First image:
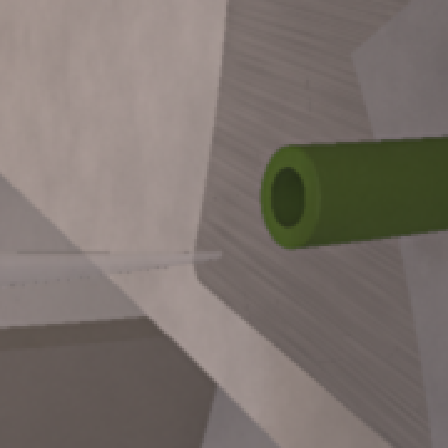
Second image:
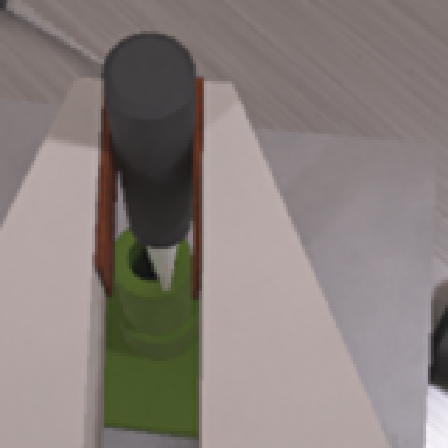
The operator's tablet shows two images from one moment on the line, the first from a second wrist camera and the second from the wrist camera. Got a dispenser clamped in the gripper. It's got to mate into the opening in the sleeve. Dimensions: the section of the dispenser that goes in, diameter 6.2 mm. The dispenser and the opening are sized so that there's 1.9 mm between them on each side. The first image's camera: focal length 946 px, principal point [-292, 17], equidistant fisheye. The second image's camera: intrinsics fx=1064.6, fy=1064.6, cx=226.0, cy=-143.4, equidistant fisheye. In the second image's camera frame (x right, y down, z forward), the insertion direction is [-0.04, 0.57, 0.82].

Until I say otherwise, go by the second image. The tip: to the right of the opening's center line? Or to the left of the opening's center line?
right

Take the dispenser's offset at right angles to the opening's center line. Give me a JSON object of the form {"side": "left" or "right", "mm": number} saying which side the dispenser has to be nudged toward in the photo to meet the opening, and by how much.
{"side": "left", "mm": 3.4}

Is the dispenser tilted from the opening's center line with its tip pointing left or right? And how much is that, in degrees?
0°

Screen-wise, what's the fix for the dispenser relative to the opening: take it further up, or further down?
Take it further up on the screen.

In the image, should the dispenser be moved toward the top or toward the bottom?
Top

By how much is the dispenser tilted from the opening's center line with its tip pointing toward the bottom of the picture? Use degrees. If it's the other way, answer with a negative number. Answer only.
0

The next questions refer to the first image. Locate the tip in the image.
[219, 255]

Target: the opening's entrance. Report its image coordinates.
[287, 197]

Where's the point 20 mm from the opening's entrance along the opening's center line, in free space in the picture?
[186, 204]

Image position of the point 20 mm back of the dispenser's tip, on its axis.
[100, 264]

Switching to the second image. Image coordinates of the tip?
[165, 287]

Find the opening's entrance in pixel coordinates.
[151, 258]

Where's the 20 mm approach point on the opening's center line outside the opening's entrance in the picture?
[148, 235]

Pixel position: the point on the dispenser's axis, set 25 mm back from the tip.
[163, 257]

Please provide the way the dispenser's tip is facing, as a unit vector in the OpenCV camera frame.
[-0.04, 0.57, 0.82]

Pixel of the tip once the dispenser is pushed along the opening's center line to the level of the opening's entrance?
[167, 305]

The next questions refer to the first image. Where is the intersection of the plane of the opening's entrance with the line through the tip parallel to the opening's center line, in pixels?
[313, 245]
